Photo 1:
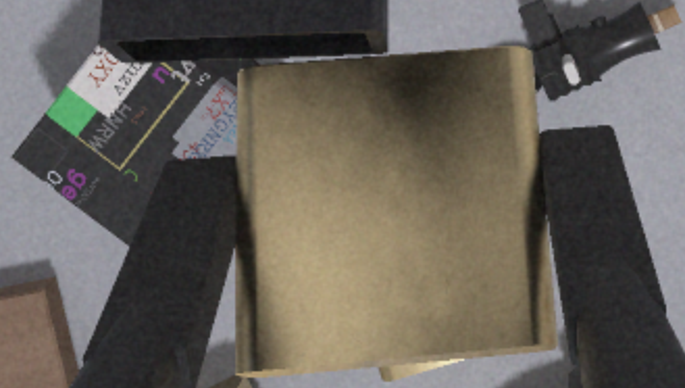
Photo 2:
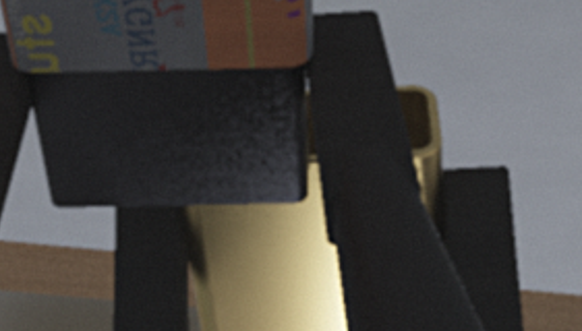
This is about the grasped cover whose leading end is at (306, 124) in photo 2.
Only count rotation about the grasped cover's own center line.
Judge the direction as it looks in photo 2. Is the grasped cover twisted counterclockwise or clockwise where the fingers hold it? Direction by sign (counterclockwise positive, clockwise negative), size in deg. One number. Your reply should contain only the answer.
0
